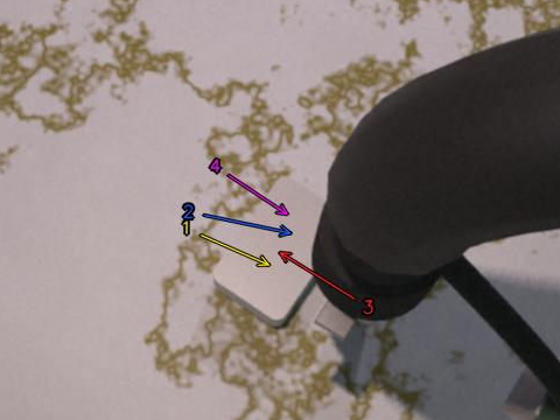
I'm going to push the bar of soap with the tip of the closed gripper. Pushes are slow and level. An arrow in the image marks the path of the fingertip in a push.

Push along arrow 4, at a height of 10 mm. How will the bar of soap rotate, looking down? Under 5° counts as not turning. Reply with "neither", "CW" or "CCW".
CW

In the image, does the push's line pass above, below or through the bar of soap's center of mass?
Above it

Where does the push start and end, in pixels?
From [228, 175] to [287, 214]
